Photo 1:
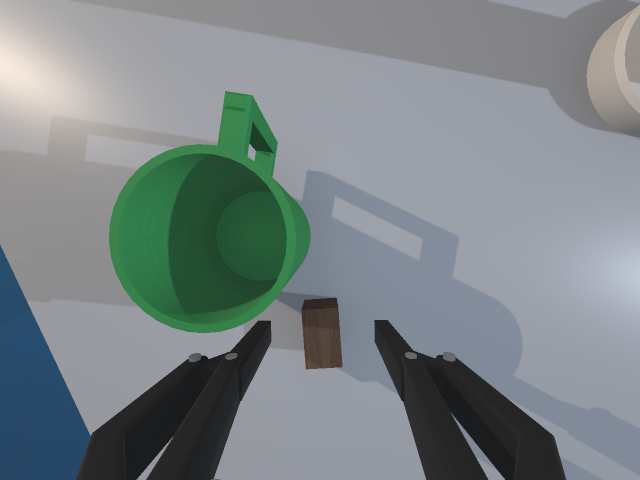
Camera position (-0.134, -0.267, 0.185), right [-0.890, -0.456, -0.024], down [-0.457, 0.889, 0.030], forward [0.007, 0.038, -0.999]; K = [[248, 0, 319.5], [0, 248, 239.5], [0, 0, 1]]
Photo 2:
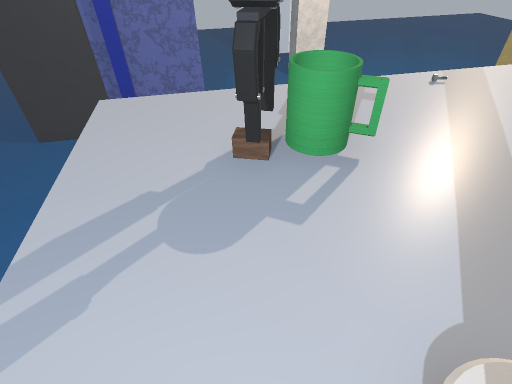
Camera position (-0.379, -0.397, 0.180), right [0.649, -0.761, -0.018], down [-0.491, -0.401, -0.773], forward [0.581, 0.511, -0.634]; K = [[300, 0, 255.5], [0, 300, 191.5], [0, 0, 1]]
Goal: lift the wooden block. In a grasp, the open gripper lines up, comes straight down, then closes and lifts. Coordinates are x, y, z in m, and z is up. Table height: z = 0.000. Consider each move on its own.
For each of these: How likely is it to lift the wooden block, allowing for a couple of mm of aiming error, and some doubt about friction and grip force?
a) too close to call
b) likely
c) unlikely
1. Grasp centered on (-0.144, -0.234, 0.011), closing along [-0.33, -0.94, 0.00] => c
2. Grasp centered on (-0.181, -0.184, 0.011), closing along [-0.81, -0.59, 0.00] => c
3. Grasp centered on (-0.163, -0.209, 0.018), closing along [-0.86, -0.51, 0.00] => b
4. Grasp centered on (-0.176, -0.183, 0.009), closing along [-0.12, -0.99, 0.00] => c
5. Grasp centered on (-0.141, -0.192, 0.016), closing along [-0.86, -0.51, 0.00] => c
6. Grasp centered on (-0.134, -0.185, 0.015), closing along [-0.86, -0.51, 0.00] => c
